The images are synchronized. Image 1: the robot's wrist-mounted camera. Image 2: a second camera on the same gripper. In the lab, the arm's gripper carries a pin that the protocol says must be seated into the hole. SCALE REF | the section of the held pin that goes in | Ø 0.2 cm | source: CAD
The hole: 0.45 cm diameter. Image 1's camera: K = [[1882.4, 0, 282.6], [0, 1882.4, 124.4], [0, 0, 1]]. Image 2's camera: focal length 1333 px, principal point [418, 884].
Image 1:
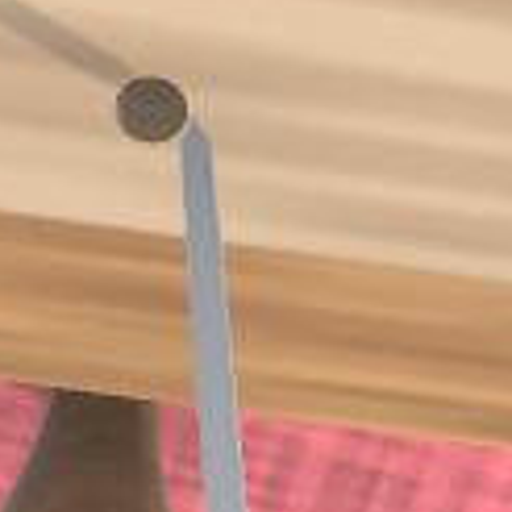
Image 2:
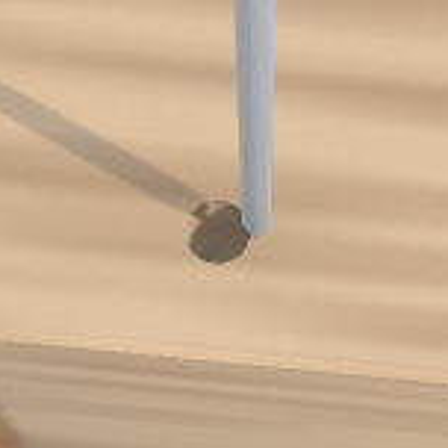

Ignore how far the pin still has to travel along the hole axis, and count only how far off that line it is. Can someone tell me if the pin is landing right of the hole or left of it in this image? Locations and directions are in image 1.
It's landing right of it.
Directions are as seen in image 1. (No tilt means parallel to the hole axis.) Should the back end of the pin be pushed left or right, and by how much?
Left, 5.9°
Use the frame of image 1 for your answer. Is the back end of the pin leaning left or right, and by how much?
Right, 5.9°
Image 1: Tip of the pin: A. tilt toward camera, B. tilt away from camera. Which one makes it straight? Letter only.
B
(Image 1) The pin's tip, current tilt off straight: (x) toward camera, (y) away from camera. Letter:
x
